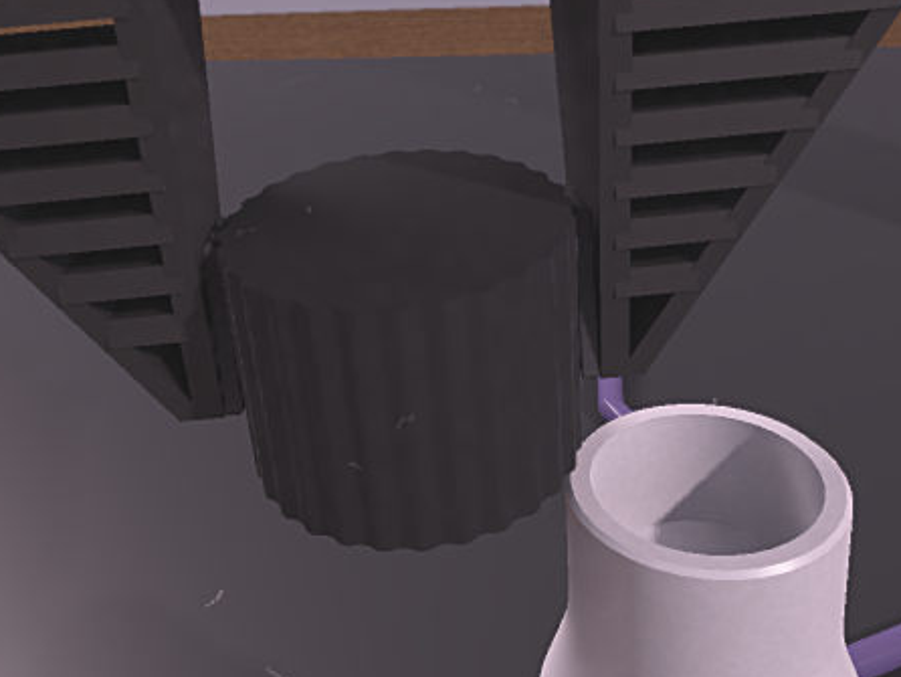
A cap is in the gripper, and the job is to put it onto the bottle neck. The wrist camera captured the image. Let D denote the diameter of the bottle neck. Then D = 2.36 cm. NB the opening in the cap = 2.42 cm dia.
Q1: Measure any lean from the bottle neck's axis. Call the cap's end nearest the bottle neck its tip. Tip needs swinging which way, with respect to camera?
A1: Toward the camera.
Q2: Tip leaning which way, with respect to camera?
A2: Away from the camera.
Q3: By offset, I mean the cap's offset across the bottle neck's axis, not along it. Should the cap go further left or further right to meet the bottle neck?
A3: right
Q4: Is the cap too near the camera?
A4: No
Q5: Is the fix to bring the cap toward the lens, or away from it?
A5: Toward the lens, 4.1 mm.
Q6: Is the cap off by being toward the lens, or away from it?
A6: Away from the lens, 4.1 mm.
